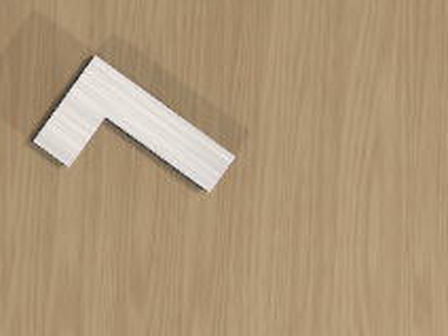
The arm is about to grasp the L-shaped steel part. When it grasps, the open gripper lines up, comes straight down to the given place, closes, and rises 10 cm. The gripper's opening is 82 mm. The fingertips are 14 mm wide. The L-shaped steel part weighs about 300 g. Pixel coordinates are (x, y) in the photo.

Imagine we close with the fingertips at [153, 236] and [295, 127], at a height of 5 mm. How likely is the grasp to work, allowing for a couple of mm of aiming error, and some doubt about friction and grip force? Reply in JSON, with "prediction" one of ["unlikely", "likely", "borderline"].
{"prediction": "unlikely"}
